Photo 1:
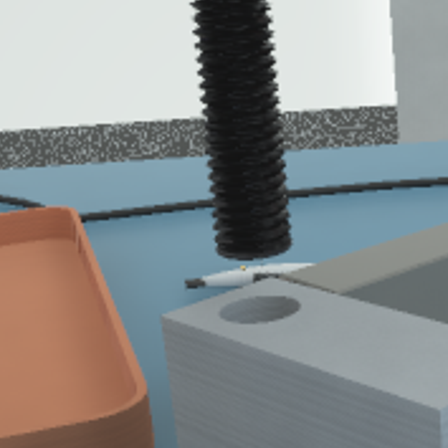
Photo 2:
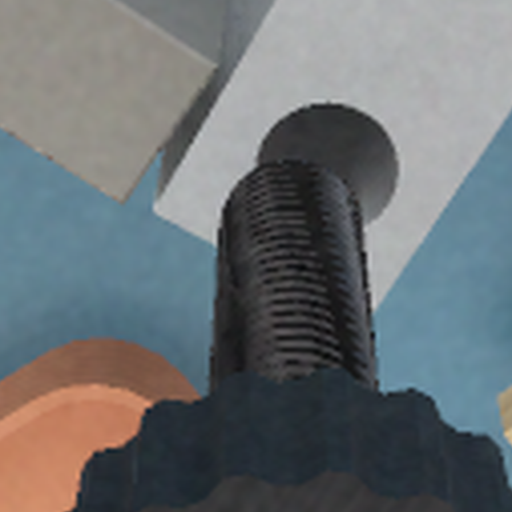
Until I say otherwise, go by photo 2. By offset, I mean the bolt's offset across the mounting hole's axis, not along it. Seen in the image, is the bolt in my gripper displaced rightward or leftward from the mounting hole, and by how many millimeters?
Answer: Leftward, 4.1 mm

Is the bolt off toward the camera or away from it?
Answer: away

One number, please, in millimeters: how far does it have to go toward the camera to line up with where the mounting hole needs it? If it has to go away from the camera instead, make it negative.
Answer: +1.4 mm

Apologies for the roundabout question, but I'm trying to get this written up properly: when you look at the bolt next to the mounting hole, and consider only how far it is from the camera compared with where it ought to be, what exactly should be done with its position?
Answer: Move it closer to the camera
